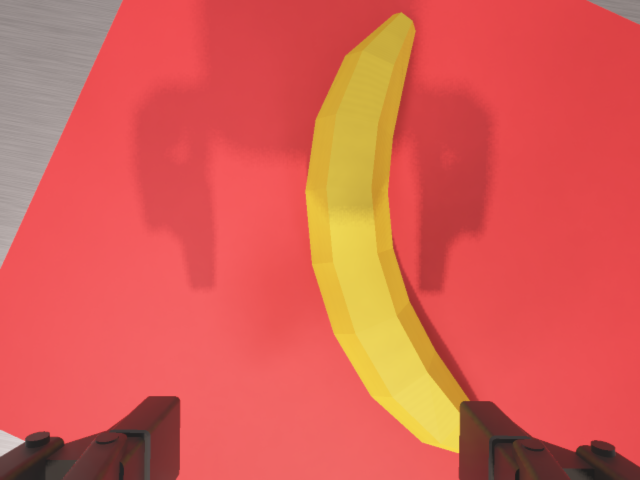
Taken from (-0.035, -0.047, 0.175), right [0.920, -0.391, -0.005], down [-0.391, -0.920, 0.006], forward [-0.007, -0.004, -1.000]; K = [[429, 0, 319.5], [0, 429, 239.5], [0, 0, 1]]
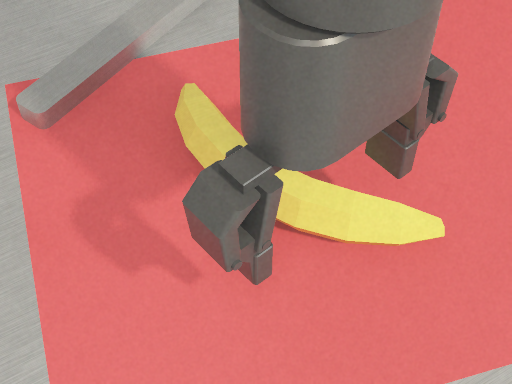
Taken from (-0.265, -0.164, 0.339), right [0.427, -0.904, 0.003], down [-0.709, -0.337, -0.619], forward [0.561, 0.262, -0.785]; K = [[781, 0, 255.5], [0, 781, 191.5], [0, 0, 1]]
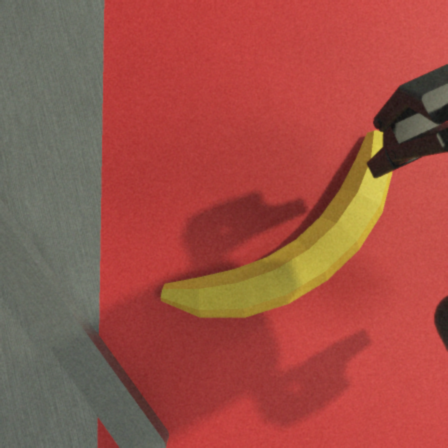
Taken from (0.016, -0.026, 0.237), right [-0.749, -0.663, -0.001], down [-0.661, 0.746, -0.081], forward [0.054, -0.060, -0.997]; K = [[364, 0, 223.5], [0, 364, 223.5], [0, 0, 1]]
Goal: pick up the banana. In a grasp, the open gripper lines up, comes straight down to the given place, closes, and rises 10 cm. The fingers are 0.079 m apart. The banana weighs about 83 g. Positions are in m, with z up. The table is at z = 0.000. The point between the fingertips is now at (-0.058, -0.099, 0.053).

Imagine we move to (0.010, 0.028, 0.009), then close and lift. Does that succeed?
No.
